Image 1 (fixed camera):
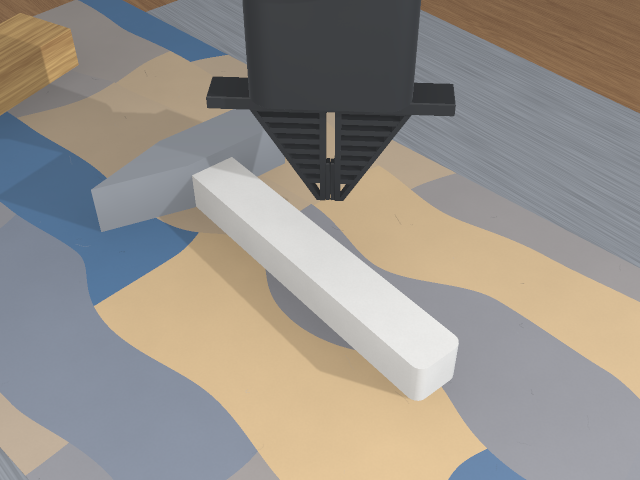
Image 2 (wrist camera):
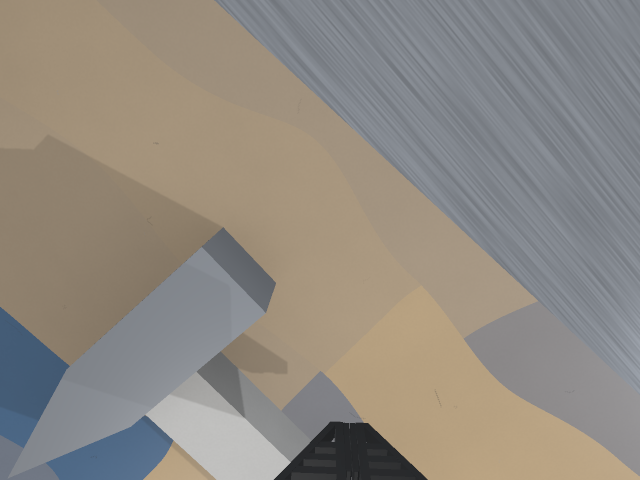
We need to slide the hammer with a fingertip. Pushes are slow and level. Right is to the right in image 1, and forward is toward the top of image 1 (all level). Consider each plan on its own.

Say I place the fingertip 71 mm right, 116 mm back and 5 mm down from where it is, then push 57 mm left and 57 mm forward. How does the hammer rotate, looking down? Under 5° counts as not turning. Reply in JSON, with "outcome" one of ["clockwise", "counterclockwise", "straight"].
{"outcome": "straight"}

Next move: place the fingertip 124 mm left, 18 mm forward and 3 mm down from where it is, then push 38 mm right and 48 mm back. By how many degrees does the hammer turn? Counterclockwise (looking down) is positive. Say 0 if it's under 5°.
35

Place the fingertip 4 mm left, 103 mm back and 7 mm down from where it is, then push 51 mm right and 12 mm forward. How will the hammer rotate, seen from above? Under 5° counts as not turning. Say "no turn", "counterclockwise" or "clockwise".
counterclockwise

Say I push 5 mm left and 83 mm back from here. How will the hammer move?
It slides, and turns clockwise by about 20° (seen from above).

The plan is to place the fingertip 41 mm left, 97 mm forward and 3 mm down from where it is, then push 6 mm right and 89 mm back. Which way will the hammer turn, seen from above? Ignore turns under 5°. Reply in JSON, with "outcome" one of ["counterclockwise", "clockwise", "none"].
{"outcome": "clockwise"}

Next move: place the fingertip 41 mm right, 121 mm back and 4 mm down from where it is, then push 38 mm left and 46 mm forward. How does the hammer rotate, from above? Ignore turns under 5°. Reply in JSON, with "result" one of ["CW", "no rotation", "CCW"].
{"result": "no rotation"}

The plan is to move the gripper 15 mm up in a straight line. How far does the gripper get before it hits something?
All the way
